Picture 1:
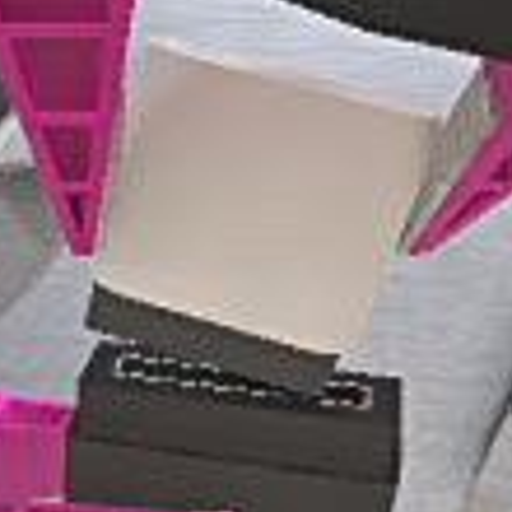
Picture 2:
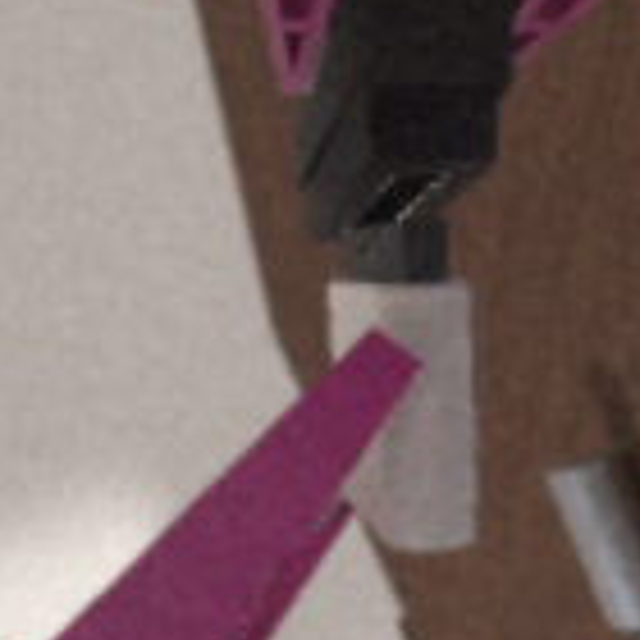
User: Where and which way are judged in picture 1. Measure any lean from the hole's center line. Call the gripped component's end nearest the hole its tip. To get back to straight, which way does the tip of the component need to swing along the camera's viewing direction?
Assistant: Away from the camera
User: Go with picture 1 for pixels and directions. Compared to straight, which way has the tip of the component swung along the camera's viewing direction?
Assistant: Toward the camera
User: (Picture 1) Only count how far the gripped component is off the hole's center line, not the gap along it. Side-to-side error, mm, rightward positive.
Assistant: -5 mm
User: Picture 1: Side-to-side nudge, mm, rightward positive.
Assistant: 5 mm
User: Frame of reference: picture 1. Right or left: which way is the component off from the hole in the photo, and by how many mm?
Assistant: Left, 5 mm
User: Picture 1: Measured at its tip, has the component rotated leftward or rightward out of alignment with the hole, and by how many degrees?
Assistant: Leftward, 11°
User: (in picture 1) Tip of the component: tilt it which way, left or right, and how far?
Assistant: 11° to the right
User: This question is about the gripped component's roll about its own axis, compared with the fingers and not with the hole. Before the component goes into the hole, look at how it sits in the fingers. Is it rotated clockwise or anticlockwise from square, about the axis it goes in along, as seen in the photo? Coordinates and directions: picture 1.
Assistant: It's rotated clockwise from square.
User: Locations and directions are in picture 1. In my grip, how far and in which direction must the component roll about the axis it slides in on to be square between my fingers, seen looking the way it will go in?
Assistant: 17° counterclockwise
